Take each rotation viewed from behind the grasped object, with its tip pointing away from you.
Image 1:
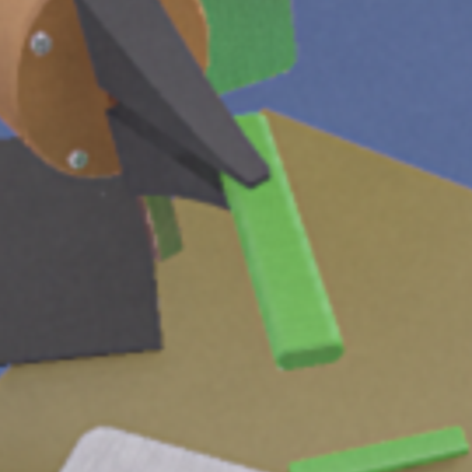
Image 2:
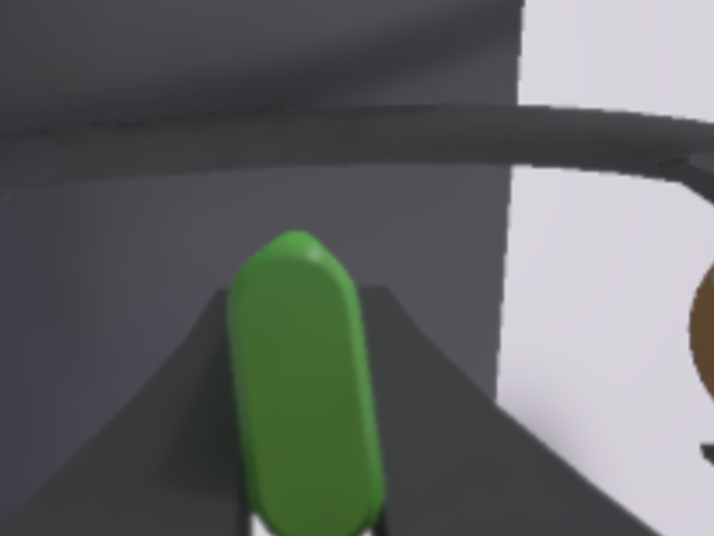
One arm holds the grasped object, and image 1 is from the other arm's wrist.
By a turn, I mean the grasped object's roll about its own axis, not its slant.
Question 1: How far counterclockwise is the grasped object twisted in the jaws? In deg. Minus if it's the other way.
5
